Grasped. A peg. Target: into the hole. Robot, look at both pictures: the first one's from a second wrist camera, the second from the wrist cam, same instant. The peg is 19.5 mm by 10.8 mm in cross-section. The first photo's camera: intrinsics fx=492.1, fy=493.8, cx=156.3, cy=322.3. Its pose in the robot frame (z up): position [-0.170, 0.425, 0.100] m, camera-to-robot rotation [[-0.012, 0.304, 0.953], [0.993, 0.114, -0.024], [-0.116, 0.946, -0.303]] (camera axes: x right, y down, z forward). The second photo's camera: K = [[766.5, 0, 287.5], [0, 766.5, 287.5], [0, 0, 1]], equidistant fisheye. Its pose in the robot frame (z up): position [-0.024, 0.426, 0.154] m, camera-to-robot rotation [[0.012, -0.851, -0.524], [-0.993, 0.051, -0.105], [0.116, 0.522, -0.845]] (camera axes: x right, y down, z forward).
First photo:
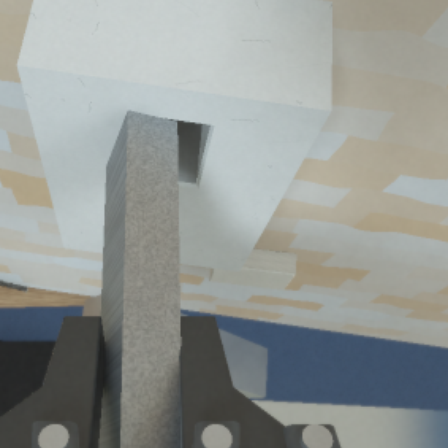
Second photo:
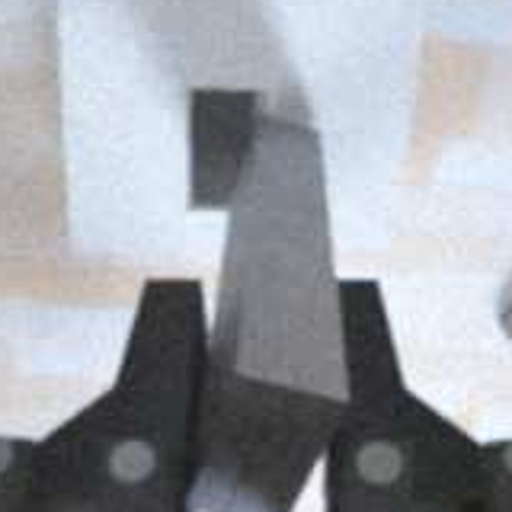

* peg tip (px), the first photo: (139,145)
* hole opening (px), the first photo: (173,155)
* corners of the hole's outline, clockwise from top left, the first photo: (147,118), (210,127), (195,186), (143,179)
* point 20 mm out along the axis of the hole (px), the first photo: (164,232)
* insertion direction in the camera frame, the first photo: [0.12, -0.95, 0.30]
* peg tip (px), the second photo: (273,171)
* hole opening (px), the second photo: (228,150)
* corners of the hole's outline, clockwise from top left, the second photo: (191,89), (270,90), (263,207), (189,207)
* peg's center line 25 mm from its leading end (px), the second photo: (270,237)
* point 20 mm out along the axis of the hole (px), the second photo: (234,197)
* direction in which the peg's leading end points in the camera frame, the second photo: [0.00, -0.53, 0.85]
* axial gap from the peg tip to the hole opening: 1.1 mm
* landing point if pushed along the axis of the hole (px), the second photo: (272,168)
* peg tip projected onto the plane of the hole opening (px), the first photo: (140,141)
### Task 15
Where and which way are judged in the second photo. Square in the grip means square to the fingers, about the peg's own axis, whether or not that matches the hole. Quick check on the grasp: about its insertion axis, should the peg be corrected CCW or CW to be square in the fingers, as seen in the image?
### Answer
CCW
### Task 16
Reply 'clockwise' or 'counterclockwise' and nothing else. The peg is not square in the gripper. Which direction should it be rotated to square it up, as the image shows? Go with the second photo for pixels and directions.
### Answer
counterclockwise
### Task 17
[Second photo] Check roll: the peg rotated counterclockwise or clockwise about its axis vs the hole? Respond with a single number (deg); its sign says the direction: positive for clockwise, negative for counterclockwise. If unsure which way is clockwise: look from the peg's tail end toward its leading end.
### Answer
15
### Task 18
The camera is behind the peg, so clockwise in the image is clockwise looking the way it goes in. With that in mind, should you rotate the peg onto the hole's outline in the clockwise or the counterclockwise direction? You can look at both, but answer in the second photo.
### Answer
Rotate it in the counterclockwise direction.
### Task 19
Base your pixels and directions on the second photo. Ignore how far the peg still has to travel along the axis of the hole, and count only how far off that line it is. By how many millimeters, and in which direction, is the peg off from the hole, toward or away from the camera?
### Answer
5.1 mm away from the camera
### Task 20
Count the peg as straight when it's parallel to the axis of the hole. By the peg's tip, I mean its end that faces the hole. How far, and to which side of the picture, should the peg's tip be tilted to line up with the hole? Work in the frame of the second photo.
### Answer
7° to the left
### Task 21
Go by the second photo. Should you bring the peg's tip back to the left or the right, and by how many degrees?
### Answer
The left, 7°
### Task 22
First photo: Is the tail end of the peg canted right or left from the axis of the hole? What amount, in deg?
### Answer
7° right
